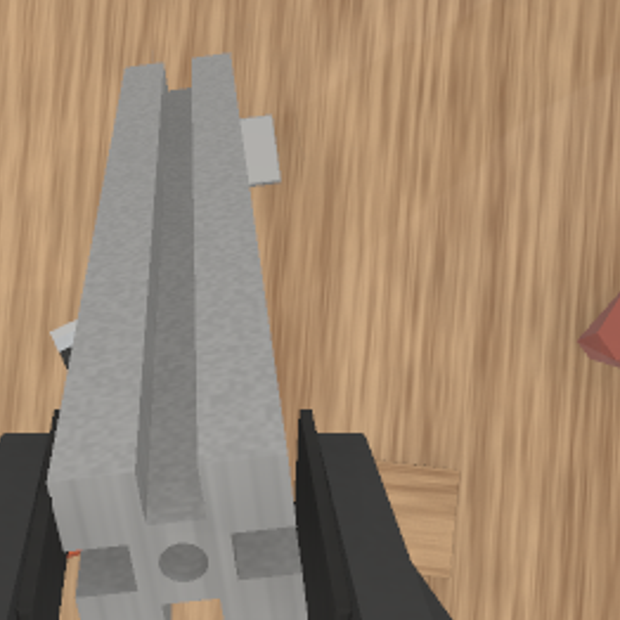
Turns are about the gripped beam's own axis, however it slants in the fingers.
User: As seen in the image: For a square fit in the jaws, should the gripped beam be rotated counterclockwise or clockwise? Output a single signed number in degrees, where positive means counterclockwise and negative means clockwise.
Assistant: -8
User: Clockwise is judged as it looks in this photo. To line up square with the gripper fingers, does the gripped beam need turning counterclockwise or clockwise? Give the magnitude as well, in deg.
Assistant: Clockwise, 8°
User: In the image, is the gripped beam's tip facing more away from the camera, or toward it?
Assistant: Away
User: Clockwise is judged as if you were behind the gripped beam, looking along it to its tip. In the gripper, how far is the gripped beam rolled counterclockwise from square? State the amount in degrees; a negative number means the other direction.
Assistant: 8
